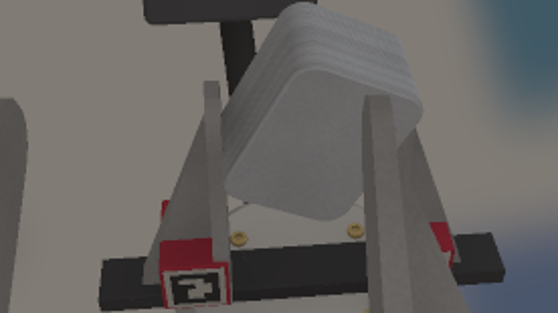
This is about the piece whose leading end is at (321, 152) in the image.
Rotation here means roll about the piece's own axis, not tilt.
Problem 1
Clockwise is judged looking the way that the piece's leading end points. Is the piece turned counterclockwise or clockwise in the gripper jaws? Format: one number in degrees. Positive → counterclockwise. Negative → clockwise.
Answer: 27
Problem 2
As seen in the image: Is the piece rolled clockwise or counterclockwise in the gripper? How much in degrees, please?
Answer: 27° clockwise
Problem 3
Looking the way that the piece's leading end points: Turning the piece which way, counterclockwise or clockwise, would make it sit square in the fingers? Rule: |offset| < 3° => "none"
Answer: clockwise
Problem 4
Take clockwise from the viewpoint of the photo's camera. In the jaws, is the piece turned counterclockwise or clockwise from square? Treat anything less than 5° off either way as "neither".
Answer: clockwise
